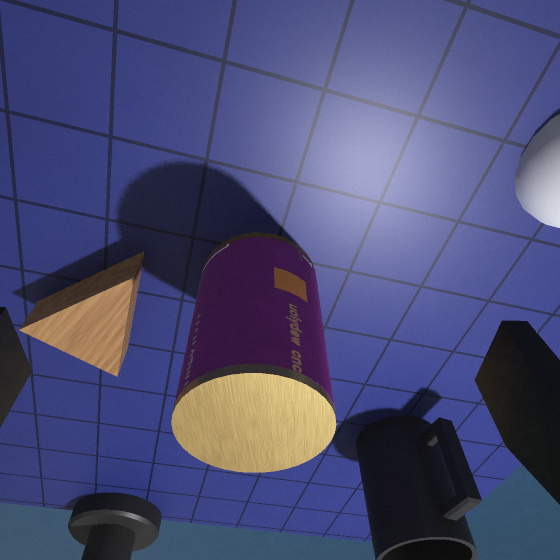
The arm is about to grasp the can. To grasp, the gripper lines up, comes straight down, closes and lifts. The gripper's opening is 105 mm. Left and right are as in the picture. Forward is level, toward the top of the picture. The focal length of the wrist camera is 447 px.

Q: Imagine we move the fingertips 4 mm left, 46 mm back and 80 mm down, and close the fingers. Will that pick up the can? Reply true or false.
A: false
